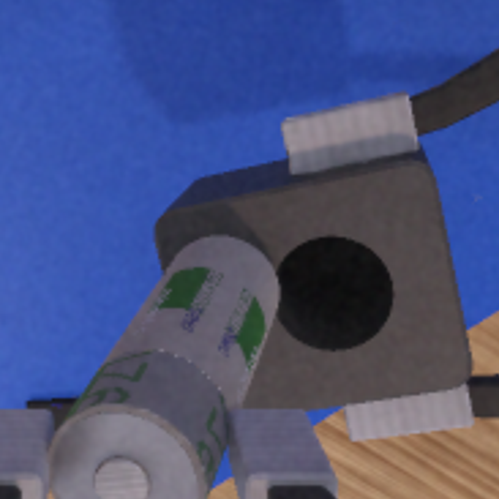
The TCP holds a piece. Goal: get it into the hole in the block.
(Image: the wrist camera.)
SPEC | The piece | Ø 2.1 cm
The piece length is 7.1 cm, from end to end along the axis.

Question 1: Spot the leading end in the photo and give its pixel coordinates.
[222, 289]

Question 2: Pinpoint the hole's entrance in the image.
[331, 294]

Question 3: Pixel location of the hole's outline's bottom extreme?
[328, 350]

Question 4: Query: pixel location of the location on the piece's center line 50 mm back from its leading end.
[160, 410]

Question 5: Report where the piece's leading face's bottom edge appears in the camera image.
[221, 341]

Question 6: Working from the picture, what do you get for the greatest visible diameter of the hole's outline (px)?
122 px

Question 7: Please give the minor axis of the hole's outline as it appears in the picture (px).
114 px

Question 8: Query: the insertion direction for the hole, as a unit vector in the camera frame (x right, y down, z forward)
[0.26, -0.22, 0.94]

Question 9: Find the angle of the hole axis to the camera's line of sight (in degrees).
15°

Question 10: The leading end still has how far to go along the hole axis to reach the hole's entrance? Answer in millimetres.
Can't tell exactly when looking along the axis: about 0 to 10 mm. A look from the side would settle it.

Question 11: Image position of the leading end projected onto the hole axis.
[331, 298]

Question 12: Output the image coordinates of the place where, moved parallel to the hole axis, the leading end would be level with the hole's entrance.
[224, 285]

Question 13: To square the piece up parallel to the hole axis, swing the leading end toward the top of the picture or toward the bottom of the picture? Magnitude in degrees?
down, 6°

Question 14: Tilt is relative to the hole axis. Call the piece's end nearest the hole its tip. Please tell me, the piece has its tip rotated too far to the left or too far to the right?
Too far to the right.

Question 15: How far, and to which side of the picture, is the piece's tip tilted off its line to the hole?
3° to the right

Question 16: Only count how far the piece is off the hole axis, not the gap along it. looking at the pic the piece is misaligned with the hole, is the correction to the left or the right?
to the right

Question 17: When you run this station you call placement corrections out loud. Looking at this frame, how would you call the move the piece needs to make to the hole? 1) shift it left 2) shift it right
2

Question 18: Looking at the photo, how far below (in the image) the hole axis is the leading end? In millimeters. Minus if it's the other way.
-0.4

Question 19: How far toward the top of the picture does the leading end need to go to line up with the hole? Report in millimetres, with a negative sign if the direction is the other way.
-0.4
